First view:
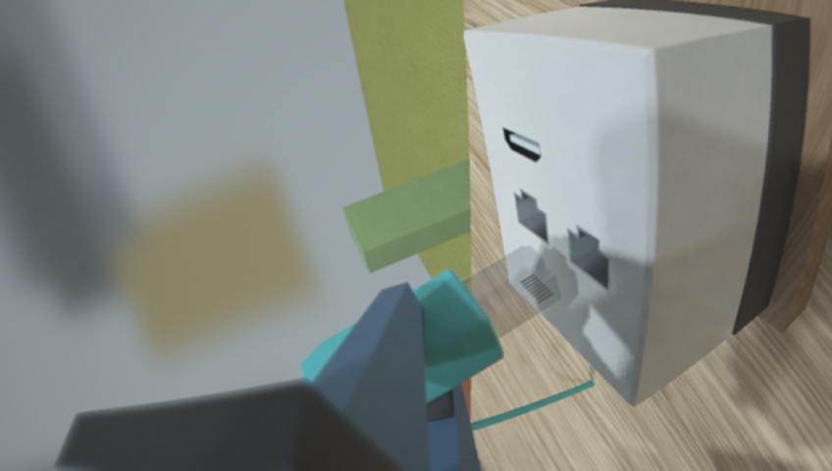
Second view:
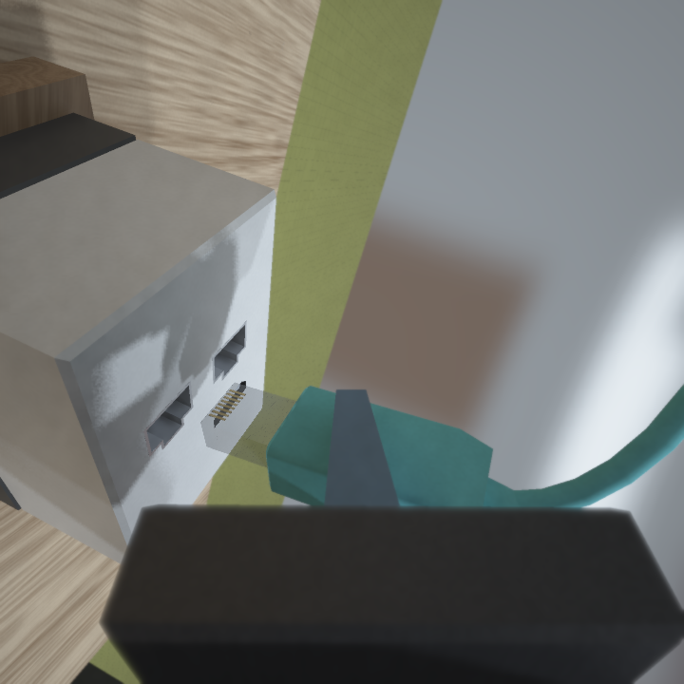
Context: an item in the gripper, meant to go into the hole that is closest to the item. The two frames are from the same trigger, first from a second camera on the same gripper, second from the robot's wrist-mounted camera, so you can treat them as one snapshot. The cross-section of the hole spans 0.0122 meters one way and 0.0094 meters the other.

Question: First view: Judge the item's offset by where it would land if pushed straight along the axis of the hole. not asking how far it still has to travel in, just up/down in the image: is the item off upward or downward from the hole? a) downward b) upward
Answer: b
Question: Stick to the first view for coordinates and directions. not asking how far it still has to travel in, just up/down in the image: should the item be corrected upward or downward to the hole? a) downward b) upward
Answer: a
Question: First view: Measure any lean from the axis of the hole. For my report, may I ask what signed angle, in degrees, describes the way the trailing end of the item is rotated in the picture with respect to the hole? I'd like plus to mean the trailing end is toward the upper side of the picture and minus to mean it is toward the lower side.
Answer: -6°
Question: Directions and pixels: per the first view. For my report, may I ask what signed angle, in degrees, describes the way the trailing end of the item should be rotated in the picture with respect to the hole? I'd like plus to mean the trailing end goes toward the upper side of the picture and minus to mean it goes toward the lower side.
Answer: +6°
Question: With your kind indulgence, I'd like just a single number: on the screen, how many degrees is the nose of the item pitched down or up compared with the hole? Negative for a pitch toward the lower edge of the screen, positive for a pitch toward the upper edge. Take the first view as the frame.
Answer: +6°
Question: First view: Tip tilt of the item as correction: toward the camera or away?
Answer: As correction, the tip should be tilted 8° away from the camera.
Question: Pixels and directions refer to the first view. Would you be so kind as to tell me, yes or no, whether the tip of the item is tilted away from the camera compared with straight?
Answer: No
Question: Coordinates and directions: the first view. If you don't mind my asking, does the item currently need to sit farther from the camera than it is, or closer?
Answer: closer
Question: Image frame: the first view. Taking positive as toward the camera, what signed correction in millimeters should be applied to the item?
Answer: +4 mm
